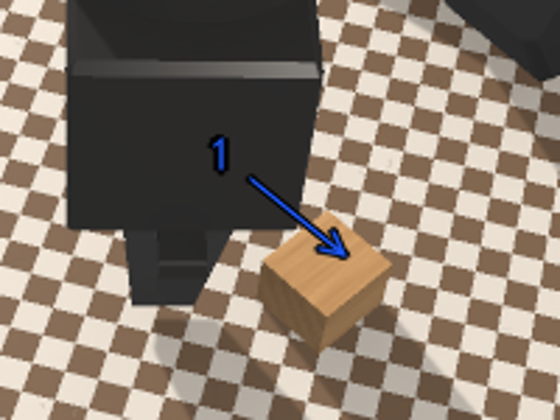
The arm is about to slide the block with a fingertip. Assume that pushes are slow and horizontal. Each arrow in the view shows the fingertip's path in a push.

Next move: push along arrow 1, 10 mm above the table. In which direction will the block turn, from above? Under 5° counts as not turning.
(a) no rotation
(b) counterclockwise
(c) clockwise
c
